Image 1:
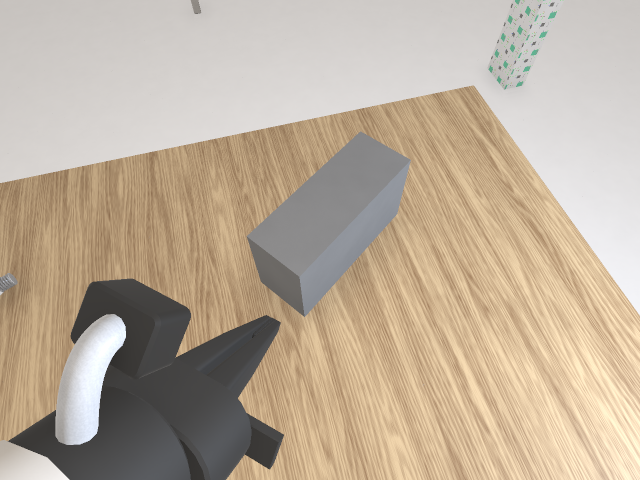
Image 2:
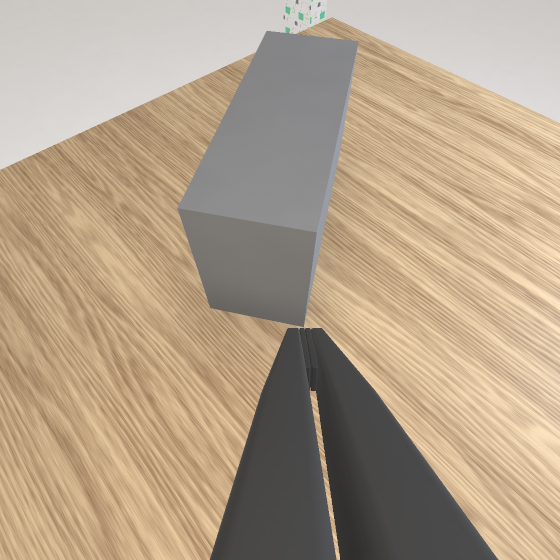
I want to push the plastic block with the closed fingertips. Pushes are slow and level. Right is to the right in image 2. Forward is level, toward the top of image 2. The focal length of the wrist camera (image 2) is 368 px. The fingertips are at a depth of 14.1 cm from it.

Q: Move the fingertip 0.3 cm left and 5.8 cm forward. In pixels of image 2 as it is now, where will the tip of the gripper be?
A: (293, 222)

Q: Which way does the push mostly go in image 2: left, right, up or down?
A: up

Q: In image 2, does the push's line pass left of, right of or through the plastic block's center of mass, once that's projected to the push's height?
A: Through it

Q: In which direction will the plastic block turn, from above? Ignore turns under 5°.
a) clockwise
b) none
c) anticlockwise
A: b
